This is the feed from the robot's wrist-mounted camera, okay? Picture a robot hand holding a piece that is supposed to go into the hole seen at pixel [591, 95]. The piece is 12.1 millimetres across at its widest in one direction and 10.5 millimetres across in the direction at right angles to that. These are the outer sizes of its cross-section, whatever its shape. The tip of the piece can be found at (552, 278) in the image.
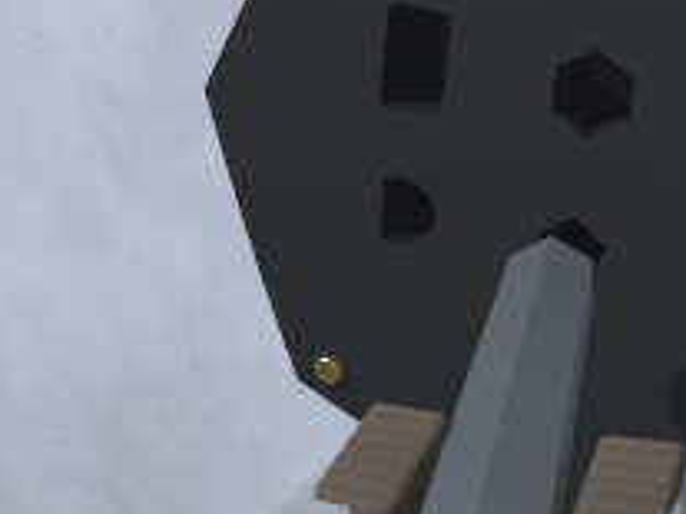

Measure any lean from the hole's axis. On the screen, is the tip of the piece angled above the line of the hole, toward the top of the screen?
Yes
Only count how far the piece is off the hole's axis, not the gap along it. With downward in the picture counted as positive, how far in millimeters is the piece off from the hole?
+19.5 mm
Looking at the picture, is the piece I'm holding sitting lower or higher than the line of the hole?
lower
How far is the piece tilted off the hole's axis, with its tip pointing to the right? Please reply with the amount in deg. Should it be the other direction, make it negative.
-8
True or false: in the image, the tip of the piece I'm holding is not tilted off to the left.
False
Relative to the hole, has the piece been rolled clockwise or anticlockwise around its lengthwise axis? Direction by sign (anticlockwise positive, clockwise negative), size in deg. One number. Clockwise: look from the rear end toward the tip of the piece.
7
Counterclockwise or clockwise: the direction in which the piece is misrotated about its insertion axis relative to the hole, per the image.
counterclockwise
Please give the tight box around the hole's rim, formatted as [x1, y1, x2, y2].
[551, 51, 633, 138]
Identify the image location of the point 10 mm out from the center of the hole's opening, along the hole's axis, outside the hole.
(575, 111)
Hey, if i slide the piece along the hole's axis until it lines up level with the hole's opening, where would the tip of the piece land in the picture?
(586, 226)
